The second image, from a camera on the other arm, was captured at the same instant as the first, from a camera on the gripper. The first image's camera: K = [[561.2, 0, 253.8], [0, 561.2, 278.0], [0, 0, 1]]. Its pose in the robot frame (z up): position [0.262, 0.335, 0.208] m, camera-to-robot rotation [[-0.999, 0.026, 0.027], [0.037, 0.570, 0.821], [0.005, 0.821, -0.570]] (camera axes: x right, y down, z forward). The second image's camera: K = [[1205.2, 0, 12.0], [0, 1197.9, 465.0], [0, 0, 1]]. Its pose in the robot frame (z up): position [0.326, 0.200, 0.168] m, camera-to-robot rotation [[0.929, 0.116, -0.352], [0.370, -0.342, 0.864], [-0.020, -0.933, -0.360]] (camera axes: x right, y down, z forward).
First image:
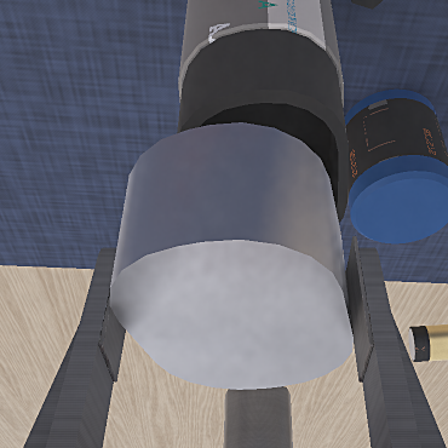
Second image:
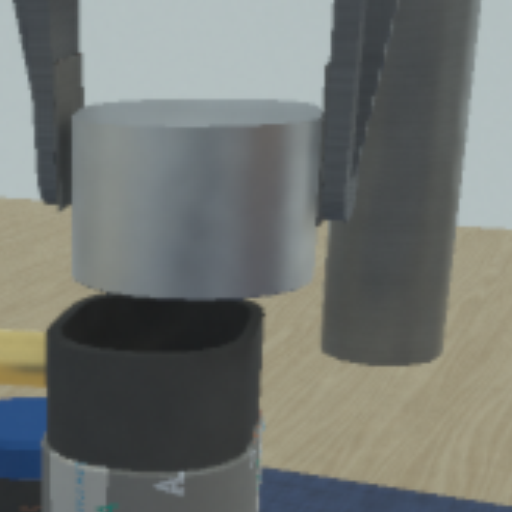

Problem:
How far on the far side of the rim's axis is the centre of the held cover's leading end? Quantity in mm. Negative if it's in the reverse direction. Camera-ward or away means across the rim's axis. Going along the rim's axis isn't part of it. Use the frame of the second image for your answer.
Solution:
-0.2
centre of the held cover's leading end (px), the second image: [192, 265]
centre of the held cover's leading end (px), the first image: [240, 222]

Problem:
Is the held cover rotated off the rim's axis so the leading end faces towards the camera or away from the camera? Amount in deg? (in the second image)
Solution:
0°

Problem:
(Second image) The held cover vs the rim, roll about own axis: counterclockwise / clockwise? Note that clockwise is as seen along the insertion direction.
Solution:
counterclockwise

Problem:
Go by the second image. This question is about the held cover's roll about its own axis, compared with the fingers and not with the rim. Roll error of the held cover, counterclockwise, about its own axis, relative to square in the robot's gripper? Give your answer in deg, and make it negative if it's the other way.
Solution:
+14
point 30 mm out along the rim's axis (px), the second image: [161, 174]
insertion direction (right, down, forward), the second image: [0.02, 0.93, 0.36]

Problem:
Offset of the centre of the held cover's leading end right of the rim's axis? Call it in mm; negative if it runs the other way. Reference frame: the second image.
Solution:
+6.7

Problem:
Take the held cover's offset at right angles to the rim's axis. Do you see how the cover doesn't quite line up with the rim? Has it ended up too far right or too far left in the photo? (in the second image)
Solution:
It's ended up too far right.
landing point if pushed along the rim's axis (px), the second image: [190, 320]
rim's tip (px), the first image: [266, 184]
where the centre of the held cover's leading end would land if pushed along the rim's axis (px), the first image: [241, 188]
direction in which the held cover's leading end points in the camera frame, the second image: [0.02, 0.93, 0.36]
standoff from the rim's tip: 11.7 mm
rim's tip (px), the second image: [157, 319]
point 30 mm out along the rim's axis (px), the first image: [268, 279]
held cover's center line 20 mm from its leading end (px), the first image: [239, 290]
